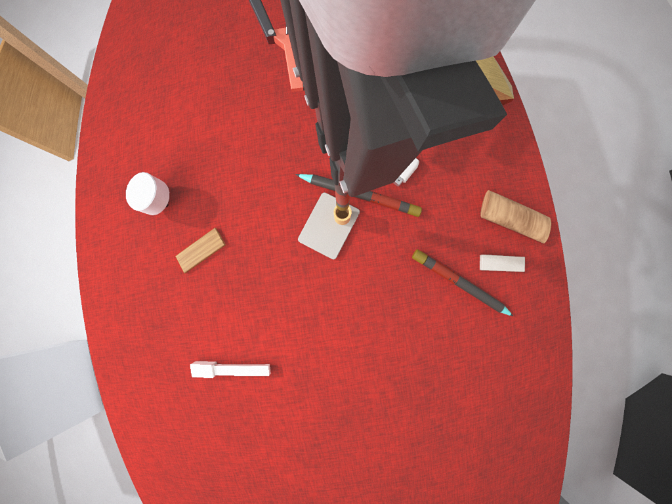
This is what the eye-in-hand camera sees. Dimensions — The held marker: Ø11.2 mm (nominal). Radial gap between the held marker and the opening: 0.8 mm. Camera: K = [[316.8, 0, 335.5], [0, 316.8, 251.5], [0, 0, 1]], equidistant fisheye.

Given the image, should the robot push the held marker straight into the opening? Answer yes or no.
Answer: Yes. It's lined up and straight, so slide it straight in.

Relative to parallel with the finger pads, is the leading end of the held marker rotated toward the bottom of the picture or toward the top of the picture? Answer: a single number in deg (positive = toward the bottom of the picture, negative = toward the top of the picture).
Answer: 0

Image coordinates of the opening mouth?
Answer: (342, 212)

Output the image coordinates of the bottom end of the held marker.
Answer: (342, 204)

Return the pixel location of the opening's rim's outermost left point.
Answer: (335, 212)

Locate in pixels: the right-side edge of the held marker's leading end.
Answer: (348, 204)

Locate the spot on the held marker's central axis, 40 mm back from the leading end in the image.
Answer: (343, 192)

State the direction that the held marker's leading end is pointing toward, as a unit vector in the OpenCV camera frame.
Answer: [0.01, 0.07, 1.00]

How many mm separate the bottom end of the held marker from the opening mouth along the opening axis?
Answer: Unclear from nearly end-on: probably 22 to 53 mm. A side view would help.

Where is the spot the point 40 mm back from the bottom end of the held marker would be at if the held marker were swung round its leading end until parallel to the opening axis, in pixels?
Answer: (342, 192)

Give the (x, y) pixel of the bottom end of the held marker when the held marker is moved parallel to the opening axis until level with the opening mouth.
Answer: (342, 211)

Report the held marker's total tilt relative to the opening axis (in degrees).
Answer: 0°
